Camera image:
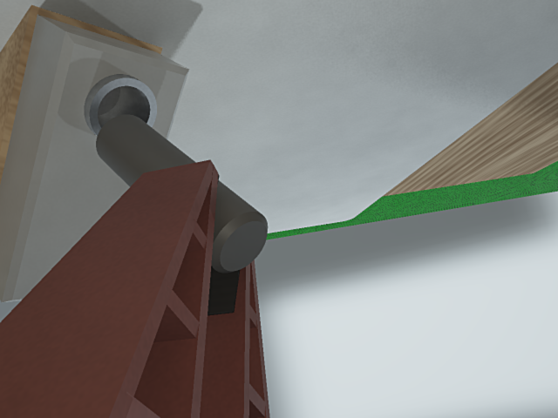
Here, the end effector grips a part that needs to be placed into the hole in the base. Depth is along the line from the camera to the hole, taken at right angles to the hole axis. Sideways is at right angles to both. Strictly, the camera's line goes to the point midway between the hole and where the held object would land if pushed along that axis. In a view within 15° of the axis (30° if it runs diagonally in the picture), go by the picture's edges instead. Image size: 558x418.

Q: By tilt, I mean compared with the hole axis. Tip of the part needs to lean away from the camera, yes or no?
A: Yes
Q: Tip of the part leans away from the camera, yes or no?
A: No
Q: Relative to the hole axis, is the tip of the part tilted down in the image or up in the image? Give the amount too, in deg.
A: up, 1°
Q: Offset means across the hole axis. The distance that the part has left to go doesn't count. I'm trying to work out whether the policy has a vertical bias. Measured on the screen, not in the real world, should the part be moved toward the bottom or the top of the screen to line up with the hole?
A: Top
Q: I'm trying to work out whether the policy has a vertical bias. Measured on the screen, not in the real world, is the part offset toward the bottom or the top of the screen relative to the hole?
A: Bottom
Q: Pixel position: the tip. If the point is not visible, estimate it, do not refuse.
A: (120, 138)
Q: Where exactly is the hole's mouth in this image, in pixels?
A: (124, 112)
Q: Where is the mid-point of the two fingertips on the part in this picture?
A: (201, 206)
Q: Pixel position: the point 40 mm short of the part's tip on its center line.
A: (217, 223)
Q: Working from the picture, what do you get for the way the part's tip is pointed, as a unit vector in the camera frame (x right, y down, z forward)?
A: [-0.66, -0.49, 0.57]
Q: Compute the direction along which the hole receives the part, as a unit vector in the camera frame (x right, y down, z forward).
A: [-0.65, -0.44, 0.62]
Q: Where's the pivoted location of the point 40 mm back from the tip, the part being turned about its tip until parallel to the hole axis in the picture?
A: (213, 214)
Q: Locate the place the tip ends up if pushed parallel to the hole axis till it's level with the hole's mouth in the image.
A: (108, 128)
